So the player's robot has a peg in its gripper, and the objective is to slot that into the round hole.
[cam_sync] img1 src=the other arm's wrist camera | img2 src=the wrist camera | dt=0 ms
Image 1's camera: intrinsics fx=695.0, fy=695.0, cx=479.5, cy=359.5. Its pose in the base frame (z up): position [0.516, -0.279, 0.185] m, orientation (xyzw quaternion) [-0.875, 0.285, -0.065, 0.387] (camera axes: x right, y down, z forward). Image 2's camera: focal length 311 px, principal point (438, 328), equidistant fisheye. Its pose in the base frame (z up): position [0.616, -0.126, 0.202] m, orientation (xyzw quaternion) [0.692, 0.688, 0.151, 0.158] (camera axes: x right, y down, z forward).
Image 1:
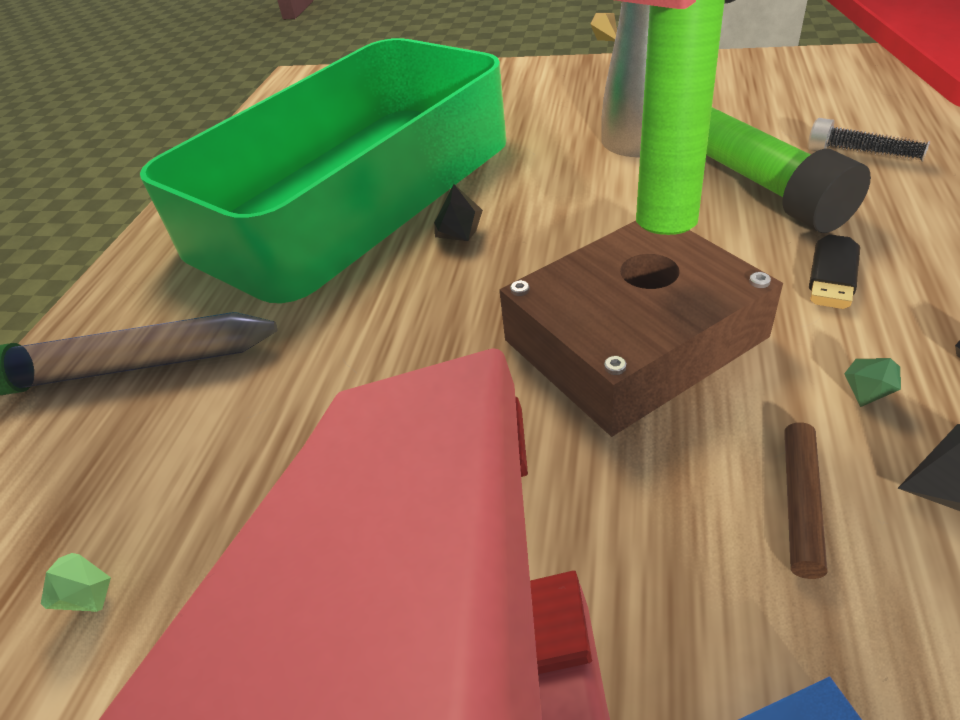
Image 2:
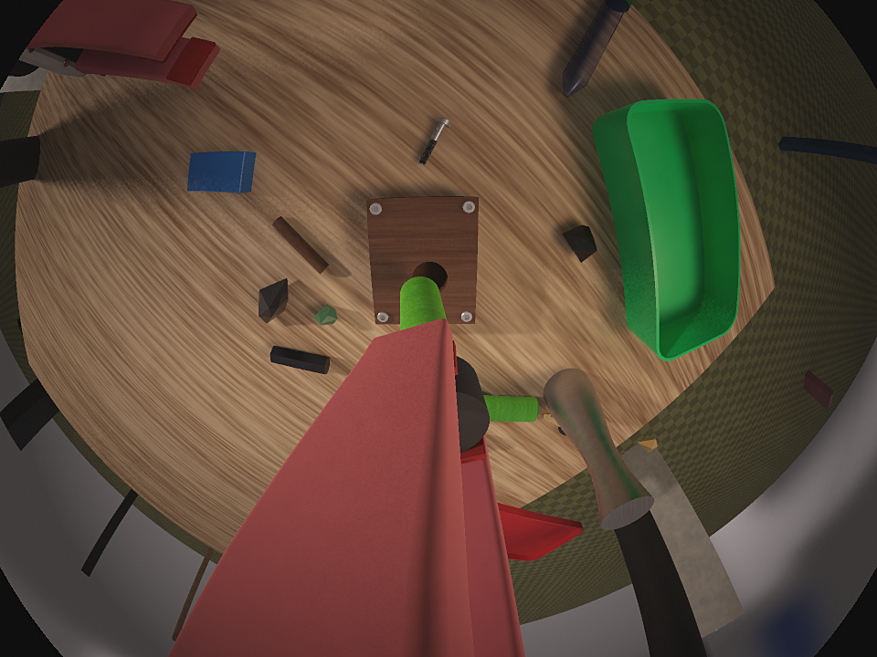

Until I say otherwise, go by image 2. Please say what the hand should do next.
Swing the peg's tail end 8° left and 6° toward the camera, pivoting on its tip. Move the peg 4.3 mm right and 2.2 mm toward the camera. Then push it straight in.
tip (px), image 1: (666, 223)
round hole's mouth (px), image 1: (649, 270)
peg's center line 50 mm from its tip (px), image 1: (680, 68)
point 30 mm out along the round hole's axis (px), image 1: (655, 199)
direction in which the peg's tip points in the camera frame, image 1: [0.07, 0.82, 0.57]
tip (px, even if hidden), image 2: (419, 293)
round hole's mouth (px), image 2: (429, 279)
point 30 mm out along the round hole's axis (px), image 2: (427, 295)
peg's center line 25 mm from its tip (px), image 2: (422, 317)
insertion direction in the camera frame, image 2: [0.01, -0.43, 0.90]
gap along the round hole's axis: 21.8 mm
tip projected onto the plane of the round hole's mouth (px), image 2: (422, 281)
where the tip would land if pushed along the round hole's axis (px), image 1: (661, 275)
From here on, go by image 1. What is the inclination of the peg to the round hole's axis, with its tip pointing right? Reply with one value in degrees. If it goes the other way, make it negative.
0
